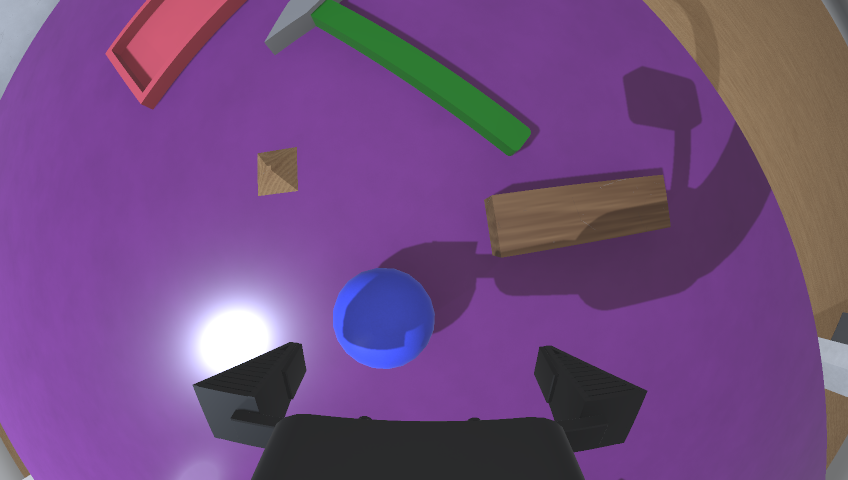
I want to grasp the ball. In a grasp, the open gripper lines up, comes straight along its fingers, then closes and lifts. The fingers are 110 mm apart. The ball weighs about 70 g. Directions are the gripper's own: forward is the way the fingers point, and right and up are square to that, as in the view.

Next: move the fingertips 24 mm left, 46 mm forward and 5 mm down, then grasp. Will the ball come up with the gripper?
Yes
